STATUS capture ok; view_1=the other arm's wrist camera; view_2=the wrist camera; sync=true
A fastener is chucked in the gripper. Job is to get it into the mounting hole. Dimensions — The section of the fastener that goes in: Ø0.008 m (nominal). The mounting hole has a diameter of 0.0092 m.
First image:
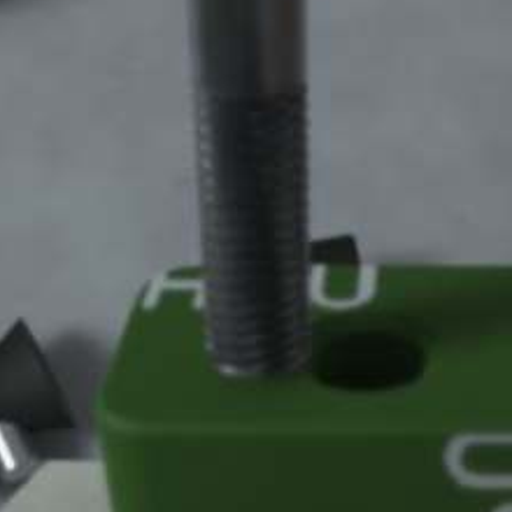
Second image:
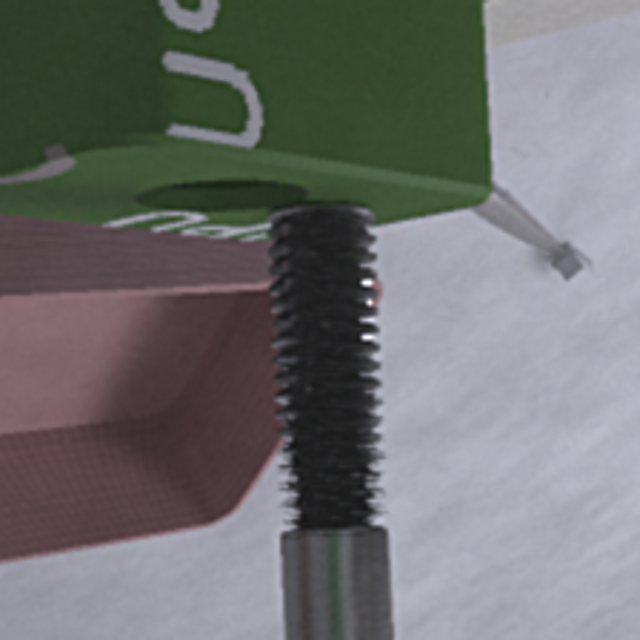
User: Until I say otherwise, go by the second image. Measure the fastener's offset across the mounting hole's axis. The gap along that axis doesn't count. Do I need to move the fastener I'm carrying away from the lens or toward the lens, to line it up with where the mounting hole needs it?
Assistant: I need to move it toward the lens.
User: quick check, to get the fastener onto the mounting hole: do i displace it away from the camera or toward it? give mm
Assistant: toward the camera, 4.9 mm
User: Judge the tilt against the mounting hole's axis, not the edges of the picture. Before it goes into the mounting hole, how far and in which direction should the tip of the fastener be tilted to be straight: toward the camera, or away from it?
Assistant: 3° toward the camera
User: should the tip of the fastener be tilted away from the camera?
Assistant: no
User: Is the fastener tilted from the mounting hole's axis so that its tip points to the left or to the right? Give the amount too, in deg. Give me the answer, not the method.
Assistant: 1° right
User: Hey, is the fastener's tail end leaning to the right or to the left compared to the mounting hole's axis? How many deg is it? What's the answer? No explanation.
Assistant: 1° left
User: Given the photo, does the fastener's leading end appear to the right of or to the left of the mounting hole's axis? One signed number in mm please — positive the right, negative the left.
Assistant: 6.7
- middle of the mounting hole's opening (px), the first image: (367,348)
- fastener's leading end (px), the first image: (259,351)
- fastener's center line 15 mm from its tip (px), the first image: (253,176)
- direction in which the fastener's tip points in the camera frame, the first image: [-0.05, 0.85, 0.52]
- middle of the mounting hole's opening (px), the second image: (222,196)
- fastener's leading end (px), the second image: (320,212)
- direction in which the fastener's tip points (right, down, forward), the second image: [-0.04, -1.00, 0.02]
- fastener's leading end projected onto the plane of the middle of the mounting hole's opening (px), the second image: (320,205)
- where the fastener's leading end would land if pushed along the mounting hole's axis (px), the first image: (259,357)
